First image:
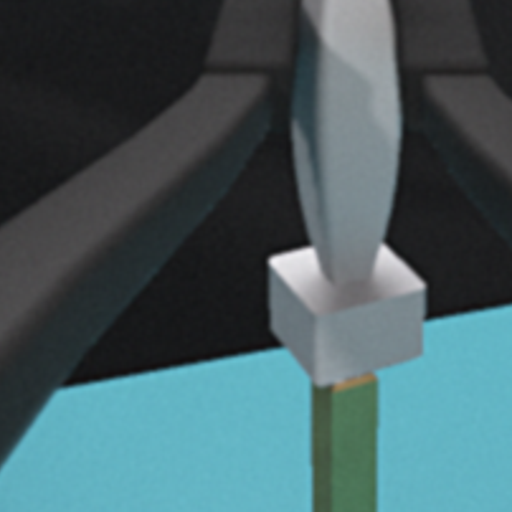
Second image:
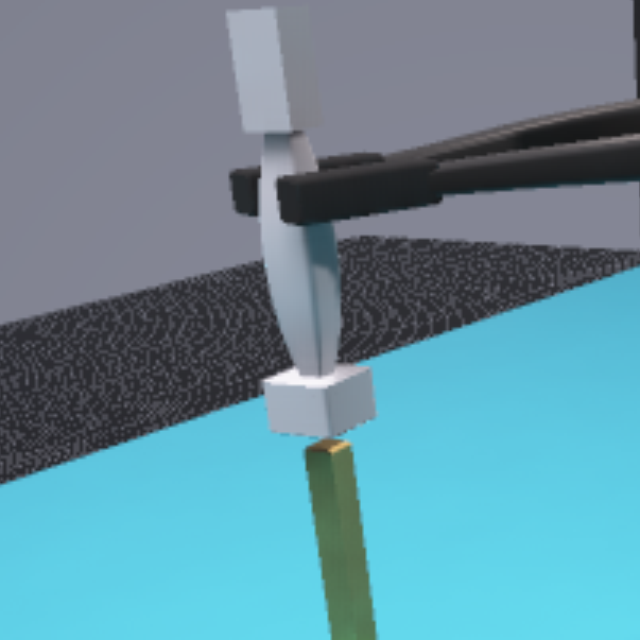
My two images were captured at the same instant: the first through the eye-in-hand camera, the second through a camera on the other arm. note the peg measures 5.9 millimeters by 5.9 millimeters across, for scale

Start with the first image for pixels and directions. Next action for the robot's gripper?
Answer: It's lined up and straight, so push it straight on.

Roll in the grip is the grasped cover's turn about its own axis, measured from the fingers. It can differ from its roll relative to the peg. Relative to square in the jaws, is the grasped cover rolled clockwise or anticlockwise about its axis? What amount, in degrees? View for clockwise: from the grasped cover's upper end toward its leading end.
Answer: anticlockwise, 26.4°

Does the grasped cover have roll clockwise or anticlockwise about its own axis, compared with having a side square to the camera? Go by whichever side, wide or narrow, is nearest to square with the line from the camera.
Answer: anticlockwise
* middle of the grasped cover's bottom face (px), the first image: [345, 342]
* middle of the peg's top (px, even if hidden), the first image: [344, 367]
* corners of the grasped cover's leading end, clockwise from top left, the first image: [268, 326], [371, 299], [426, 357], [317, 390]
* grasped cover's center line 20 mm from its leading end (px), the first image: [345, 183]
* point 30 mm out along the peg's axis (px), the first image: [345, 128]
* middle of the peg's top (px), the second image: [327, 443]
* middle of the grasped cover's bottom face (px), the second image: [324, 424]
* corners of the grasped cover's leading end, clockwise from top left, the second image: [267, 433], [317, 410], [379, 417], [331, 440]
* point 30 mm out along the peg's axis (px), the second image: [302, 268]
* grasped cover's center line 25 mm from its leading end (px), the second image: [304, 278]
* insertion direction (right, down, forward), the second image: [0.07, 0.91, 0.40]
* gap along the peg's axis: 3 mm
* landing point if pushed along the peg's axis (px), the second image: [326, 443]
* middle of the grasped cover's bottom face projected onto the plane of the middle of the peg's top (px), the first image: [345, 367]

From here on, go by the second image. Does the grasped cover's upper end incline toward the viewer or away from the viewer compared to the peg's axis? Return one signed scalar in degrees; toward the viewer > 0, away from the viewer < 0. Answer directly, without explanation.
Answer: 0.1
